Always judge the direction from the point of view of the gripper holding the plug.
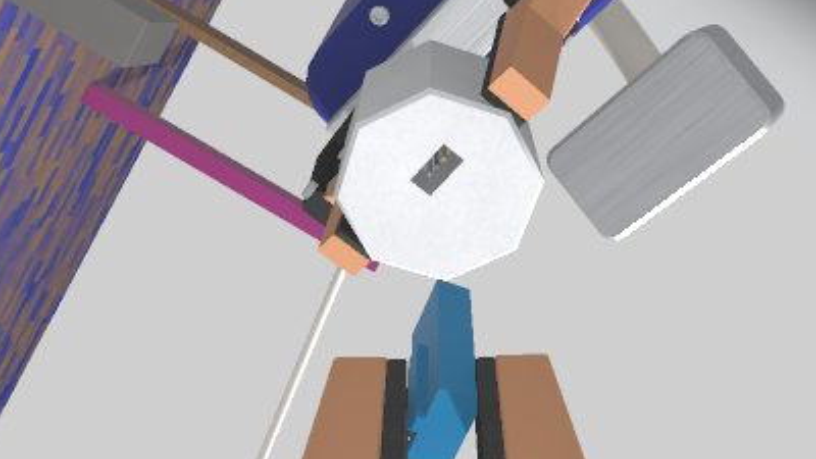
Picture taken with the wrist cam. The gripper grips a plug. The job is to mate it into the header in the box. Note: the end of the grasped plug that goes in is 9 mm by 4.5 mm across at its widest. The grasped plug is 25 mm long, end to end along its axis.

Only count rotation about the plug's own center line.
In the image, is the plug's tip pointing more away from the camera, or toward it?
Away

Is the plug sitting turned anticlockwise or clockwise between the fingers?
Clockwise
